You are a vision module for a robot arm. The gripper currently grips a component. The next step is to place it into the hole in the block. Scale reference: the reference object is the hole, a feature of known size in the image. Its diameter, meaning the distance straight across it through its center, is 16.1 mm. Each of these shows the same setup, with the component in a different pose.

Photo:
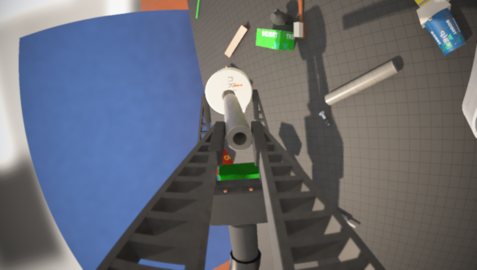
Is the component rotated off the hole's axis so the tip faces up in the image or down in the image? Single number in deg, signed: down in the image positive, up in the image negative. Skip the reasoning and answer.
1
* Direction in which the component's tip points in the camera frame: [-0.10, -0.35, 0.93]

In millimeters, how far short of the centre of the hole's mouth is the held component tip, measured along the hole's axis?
Can't tell exactly when looking along the axis: roughly 10 to 35 mm. A look from the side would settle it.

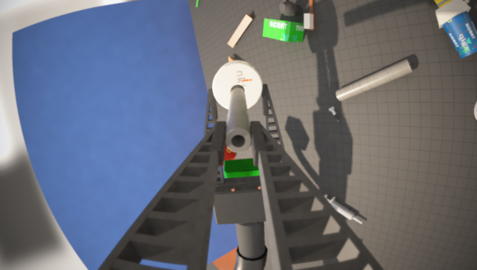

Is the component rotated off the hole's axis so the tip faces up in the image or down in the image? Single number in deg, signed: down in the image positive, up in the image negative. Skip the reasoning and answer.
0
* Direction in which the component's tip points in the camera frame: [-0.02, -0.42, 0.91]

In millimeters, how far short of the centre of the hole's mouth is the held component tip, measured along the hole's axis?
Can't tell exactly when looking along the axis: roughly 0 to 22 mm. A look from the side would settle it.
